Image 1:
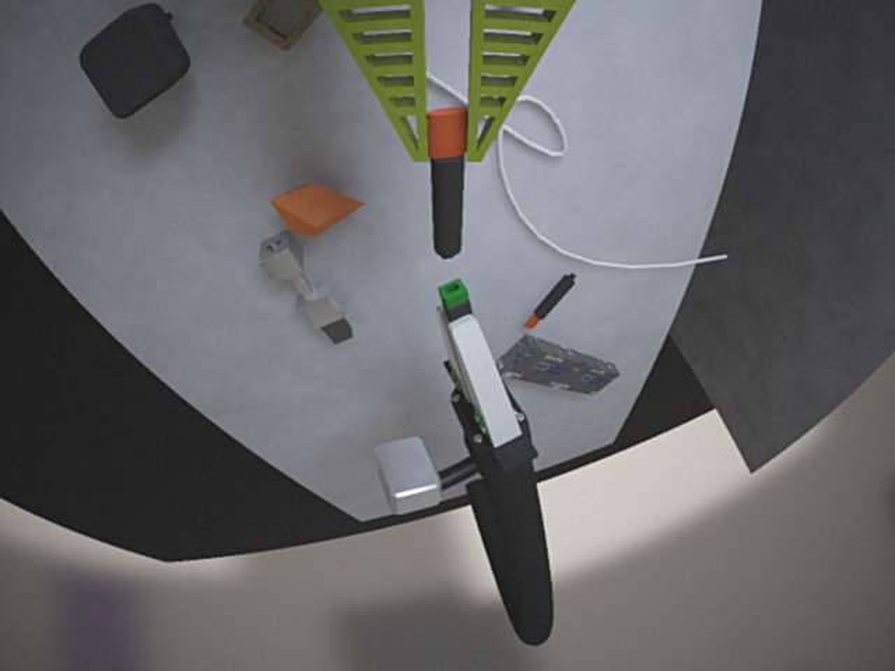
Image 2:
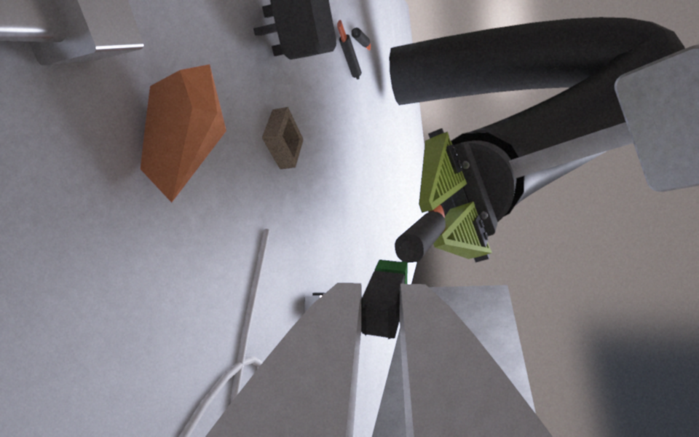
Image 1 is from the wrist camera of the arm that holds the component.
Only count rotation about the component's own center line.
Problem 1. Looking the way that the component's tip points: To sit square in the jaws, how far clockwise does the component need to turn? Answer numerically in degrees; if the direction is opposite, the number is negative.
14
